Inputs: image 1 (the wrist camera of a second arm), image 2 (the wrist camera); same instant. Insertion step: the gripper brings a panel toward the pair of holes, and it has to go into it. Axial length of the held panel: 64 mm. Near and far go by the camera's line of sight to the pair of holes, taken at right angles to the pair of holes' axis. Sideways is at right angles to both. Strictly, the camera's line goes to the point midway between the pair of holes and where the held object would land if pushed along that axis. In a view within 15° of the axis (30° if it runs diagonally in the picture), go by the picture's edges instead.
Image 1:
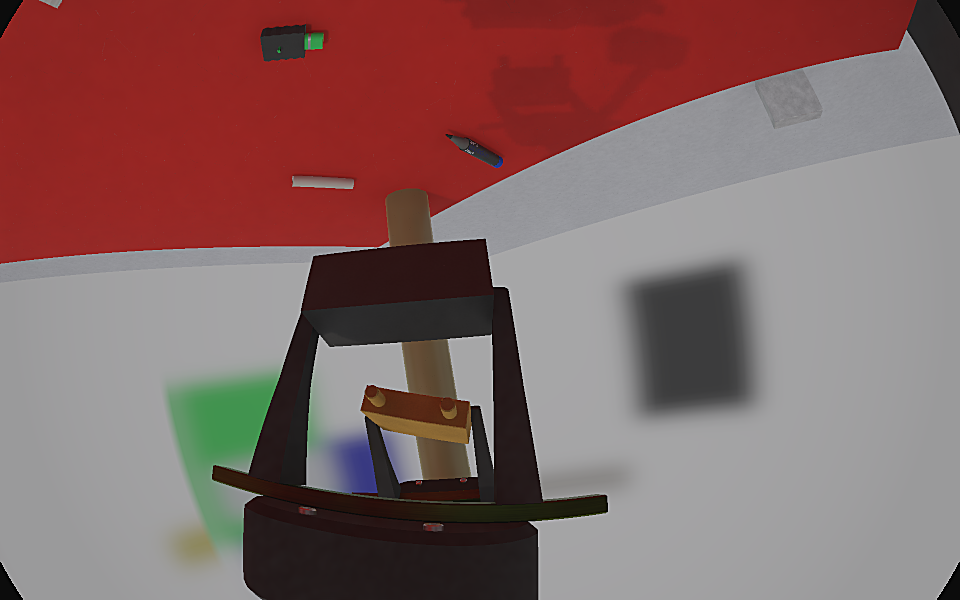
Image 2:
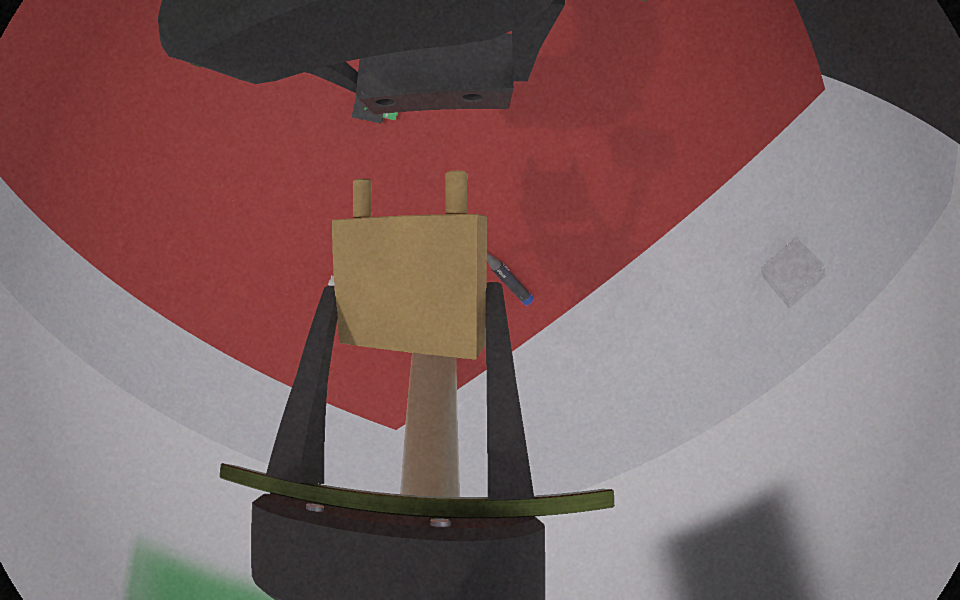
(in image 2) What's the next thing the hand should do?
Turn the panel 13° clockwise, as seen from its back end. Move the panel 8 mm right and 18 mm farther from the camera. Then guide it straight in.
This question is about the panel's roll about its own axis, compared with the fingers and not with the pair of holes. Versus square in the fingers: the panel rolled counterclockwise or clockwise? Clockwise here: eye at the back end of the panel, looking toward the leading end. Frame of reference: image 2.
Counterclockwise
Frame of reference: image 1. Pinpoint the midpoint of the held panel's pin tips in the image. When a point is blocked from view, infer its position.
[408, 398]
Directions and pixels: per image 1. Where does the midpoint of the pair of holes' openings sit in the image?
[400, 323]
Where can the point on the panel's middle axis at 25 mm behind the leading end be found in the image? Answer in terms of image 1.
[416, 411]
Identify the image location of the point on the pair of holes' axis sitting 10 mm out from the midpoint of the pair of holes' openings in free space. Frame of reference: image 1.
[405, 335]
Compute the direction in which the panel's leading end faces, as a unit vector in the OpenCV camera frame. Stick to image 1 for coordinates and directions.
[0.00, -0.55, -0.83]
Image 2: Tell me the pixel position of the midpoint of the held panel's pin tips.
[406, 175]
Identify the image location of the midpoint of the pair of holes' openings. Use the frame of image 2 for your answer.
[427, 99]
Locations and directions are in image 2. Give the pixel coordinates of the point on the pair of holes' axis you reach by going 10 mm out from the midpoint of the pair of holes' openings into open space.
[427, 120]
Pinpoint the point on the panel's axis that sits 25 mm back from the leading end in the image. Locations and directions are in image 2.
[406, 243]
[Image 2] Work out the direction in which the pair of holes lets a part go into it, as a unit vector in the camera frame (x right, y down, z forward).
[0.00, -0.98, -0.21]
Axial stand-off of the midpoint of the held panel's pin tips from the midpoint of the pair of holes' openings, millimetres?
37 mm
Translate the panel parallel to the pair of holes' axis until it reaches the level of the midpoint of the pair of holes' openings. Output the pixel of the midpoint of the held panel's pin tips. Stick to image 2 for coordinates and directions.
[409, 82]
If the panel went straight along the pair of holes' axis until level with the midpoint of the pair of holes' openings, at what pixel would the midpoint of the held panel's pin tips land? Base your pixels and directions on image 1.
[389, 369]
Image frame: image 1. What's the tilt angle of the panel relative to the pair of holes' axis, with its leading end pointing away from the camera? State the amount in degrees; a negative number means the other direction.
0
